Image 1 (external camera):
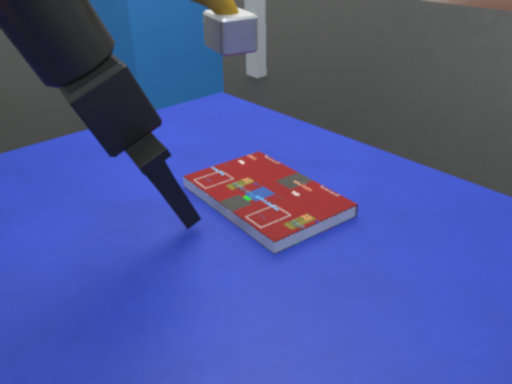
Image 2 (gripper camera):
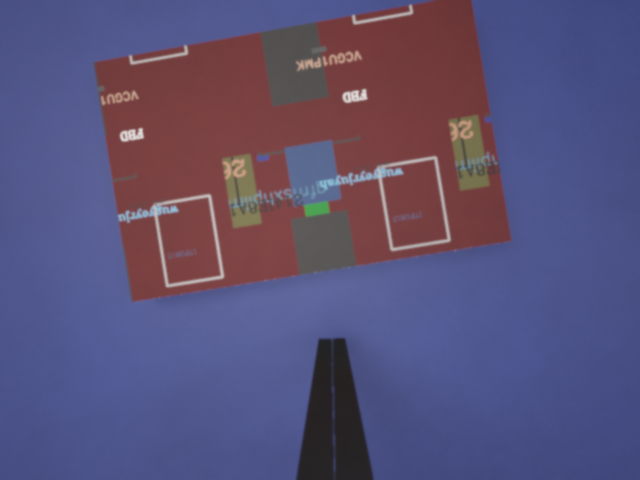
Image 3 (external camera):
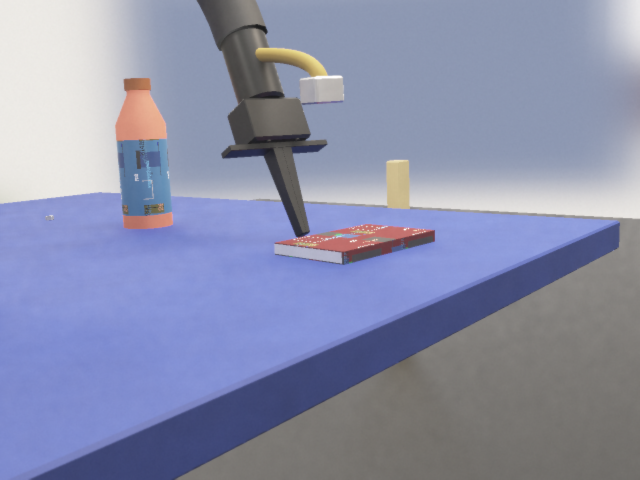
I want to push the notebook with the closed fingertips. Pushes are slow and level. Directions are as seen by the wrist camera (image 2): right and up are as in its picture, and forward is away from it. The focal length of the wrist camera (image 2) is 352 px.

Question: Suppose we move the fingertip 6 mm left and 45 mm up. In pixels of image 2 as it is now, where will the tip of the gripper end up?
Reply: (313, 220)

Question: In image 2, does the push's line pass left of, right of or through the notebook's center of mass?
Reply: Through it

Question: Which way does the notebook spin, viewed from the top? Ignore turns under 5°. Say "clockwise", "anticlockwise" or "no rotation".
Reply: no rotation
